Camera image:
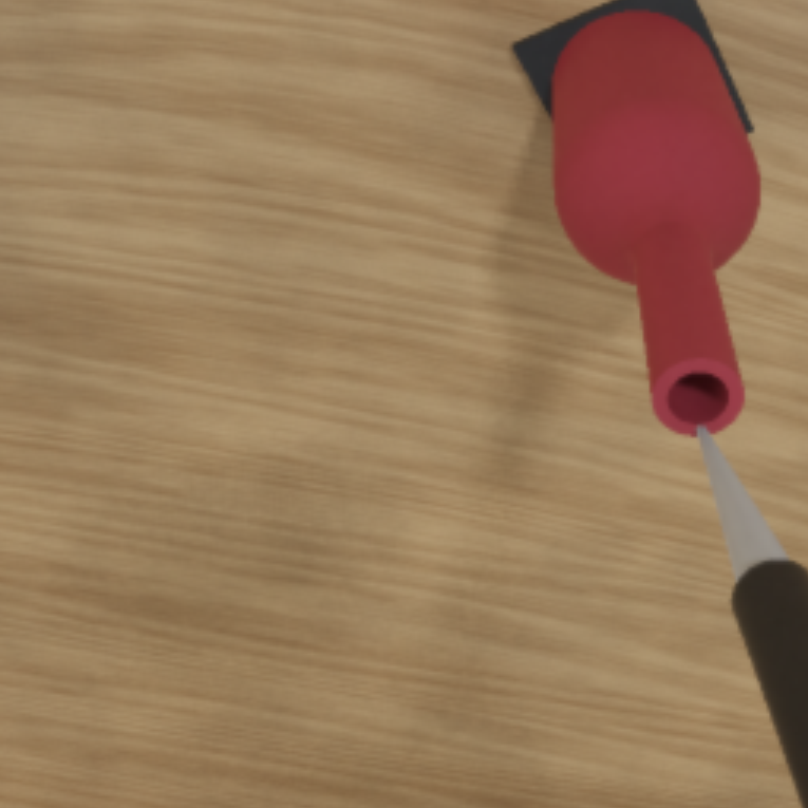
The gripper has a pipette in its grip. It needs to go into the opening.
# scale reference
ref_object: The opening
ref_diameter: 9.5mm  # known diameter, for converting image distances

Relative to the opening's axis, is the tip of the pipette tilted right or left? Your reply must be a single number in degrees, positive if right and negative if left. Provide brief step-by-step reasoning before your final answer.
Tip at (701, 430)
50 mm back along its center line: (773, 594)
If it were straight, that would be at (739, 655)
The difference has a component of 42.4 px right
At about 8.13 px/mm, that's 42.4 / 8.13 = 5.2 mm
Its rear end leans asin(5.2 / 50) = 6° that way, so its tip points left
Answer: -6

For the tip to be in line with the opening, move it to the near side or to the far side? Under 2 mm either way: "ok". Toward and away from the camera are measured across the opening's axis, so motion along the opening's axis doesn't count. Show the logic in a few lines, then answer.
Tip at (701, 430), opening at (698, 398)
Gap along the axis ≈ 0.3 mm
Pushed straight in, it lands at (701, 429)
Its miss has a component of 30.6 px to the far side
Scale that way ≈ 5.35 px/mm
Offset = 30.6 / 5.35 = 5.7 mm
Answer: near side

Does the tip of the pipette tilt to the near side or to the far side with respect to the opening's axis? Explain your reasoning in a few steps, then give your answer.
Tip at (701, 430)
50 mm back along its center line: (773, 594)
If it were straight, that would be at (739, 655)
The difference has a component of 49.2 px to the near side
At about 5.87 px/mm, that's 49.2 / 5.87 = 8.4 mm
Its rear end leans asin(8.4 / 50) = 10° that way, so its tip points to the far side
Answer: far side
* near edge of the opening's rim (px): (693, 372)
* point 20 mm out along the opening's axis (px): (712, 474)
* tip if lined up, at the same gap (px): (698, 399)
